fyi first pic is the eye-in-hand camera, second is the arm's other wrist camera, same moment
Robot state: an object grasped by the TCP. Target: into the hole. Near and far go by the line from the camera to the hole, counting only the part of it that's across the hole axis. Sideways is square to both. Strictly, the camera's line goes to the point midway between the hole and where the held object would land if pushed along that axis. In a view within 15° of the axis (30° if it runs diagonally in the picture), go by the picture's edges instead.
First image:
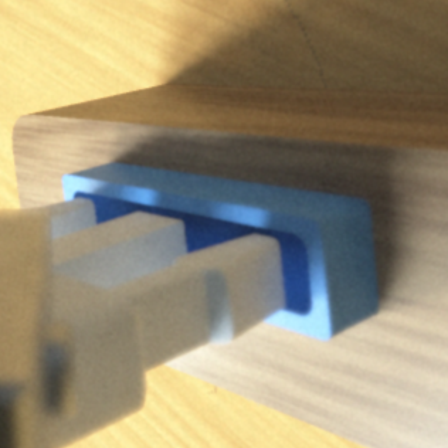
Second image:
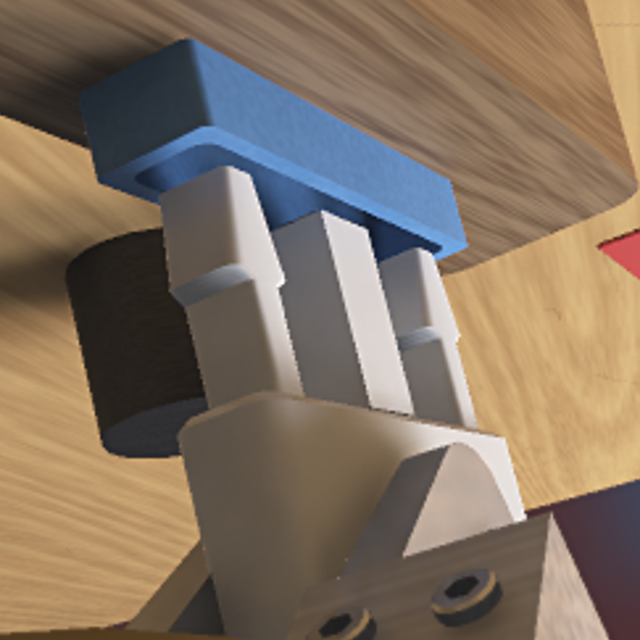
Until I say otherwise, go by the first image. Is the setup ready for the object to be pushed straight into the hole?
Yes. It's lined up and straight, so guide it straight in.

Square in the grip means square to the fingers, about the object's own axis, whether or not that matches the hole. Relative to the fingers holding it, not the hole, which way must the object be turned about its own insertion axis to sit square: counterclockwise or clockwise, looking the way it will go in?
Clockwise

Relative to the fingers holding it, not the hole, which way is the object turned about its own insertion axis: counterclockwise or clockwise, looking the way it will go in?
Counterclockwise
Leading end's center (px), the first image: (167, 246)
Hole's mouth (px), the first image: (174, 244)
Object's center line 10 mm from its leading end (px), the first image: (96, 271)
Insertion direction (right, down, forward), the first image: [0.80, -0.16, 0.58]
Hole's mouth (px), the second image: (309, 218)
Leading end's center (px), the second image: (312, 229)
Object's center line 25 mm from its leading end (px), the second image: (375, 478)
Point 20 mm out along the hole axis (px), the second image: (359, 416)
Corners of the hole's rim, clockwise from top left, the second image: (125, 178), (206, 139), (448, 248), (384, 275)
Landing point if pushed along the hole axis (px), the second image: (309, 219)
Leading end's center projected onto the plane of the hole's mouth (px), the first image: (173, 244)
